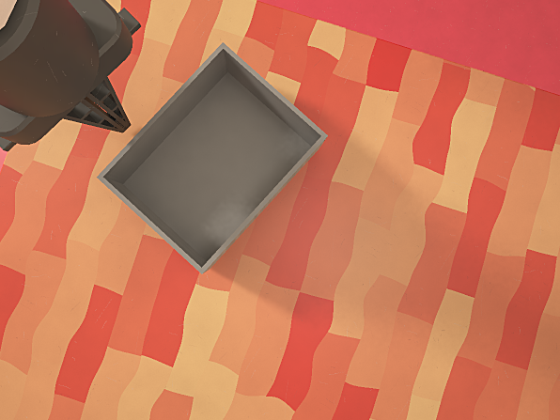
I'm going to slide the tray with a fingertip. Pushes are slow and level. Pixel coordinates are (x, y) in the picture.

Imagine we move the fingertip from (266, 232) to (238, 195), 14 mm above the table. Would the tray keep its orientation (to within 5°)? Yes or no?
Yes
